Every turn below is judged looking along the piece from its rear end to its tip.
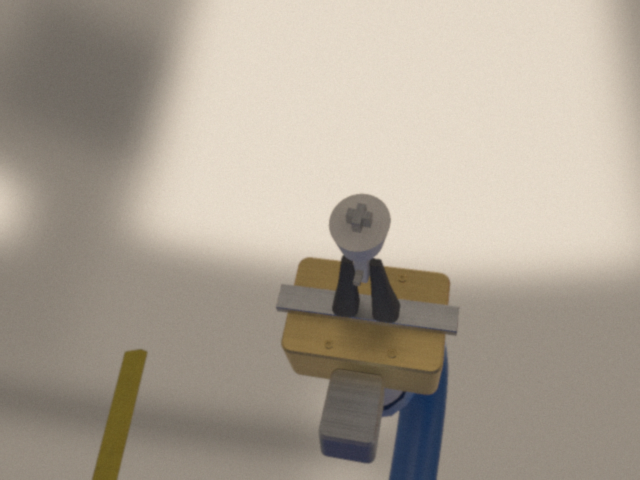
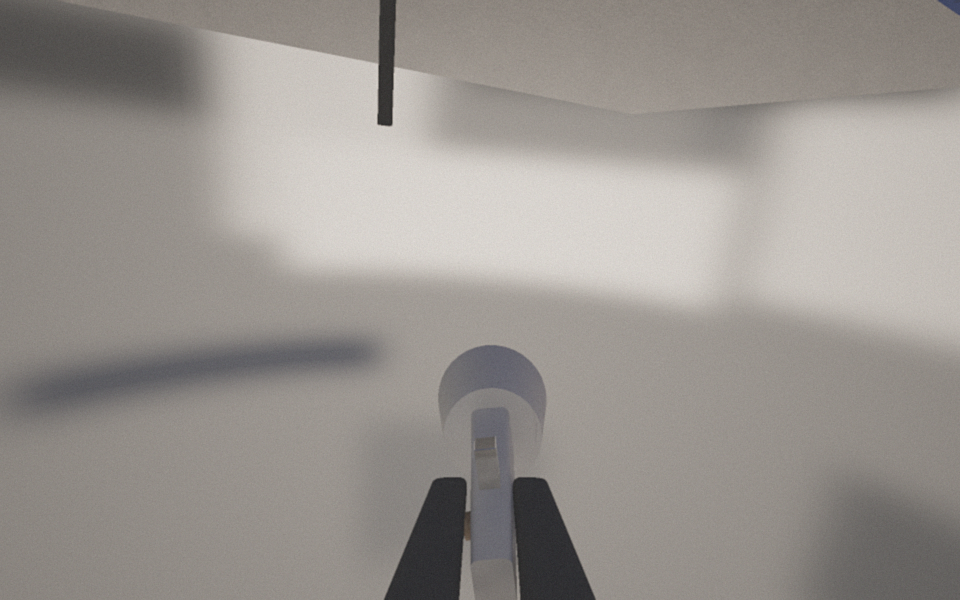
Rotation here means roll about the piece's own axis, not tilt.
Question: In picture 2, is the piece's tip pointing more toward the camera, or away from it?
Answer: away

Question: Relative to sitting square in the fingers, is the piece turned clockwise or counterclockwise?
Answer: counterclockwise

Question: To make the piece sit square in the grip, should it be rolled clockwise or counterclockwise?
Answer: clockwise
